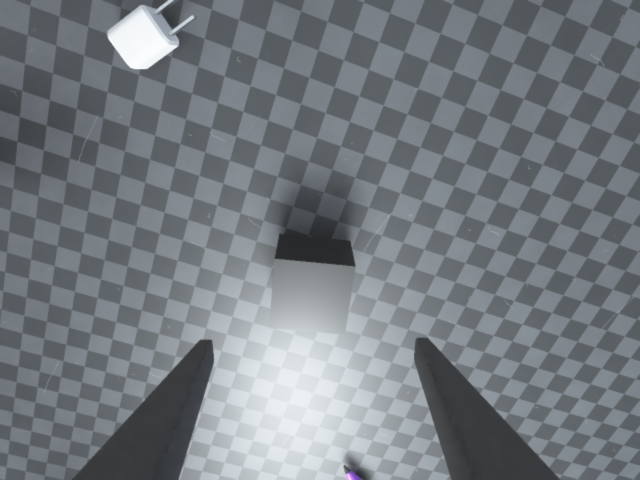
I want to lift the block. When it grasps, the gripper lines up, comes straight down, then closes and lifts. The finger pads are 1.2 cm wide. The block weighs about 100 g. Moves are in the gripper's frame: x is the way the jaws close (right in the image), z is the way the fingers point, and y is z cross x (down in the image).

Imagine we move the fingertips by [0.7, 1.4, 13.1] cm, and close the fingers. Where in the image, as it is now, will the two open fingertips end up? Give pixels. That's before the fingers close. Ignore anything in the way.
[266, 249] and [382, 249]

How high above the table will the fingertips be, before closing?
1.7 cm

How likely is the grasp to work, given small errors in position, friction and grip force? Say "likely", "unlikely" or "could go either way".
could go either way

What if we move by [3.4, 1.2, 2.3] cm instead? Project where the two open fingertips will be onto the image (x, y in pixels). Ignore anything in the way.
[301, 339] and [475, 338]

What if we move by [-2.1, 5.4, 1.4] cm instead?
[185, 428] and [354, 426]
